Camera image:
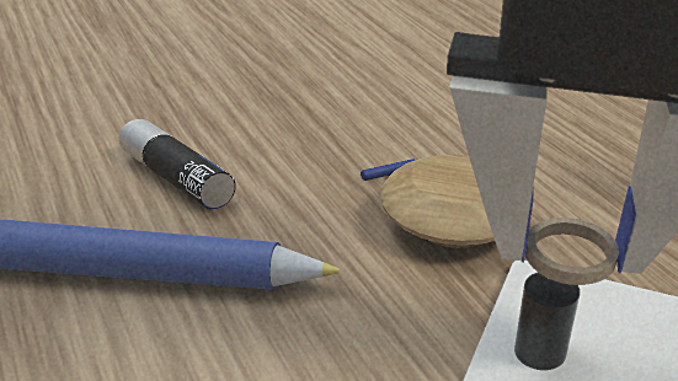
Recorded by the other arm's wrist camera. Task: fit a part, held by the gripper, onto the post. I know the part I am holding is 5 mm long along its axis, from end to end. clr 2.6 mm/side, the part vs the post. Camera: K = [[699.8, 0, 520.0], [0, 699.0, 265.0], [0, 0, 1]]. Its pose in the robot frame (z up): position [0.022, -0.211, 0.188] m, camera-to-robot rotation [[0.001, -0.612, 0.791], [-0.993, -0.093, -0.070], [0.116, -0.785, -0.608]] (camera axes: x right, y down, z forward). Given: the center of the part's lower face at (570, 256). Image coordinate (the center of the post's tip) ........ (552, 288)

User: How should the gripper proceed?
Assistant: Move the part 3.8 mm left. Then slide it straight on.
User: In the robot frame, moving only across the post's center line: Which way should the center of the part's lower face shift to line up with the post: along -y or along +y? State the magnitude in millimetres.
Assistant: +y, 4.0 mm
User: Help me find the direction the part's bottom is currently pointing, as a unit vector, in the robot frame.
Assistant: [0.00, 0.00, -1.00]
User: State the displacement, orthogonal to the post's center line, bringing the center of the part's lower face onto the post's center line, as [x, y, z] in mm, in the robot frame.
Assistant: [-0.9, 4.0, 0.0]
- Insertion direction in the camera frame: [-0.12, 0.79, 0.61]
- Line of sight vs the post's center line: 51°
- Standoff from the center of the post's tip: 13.9 mm
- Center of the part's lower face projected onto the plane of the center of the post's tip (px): (563, 287)
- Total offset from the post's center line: 4.1 mm
